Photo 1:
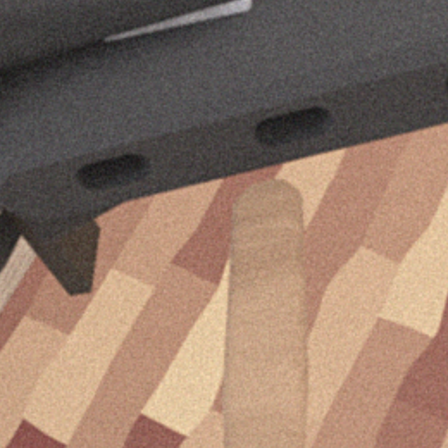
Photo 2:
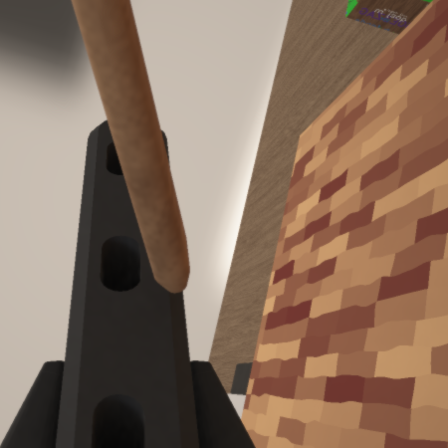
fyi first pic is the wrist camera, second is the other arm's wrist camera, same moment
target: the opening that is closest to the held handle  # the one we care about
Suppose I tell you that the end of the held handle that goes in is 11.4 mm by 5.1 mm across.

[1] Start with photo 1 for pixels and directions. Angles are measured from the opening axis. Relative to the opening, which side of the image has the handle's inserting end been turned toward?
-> Right
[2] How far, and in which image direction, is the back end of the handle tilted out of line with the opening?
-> 3° to the left
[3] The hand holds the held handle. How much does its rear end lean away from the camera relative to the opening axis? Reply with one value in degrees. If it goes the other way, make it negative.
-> -13
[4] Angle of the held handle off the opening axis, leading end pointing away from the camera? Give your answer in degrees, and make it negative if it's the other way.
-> 13
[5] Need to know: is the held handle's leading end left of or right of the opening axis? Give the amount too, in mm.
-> left, 4.8 mm
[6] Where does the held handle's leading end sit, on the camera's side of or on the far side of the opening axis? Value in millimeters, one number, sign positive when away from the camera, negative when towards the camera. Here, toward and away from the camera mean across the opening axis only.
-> 9.3
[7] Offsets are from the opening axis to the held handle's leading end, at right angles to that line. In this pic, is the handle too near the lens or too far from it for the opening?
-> Too far
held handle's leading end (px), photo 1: (267, 188)
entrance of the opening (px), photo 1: (293, 127)
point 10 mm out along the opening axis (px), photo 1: (297, 174)
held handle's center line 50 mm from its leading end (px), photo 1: (264, 420)
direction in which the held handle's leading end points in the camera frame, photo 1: [0.00, -0.69, 0.72]
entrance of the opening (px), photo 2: (120, 262)
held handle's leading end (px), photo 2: (175, 275)
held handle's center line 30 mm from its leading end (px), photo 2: (127, 95)
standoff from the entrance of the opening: 3.8 mm
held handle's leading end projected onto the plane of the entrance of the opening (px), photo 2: (174, 293)
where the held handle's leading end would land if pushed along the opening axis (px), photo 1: (266, 171)
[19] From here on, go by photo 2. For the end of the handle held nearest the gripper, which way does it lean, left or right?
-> left
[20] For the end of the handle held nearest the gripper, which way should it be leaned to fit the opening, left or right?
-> right
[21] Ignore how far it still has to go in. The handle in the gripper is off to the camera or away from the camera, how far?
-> To the camera, 6.3 mm.
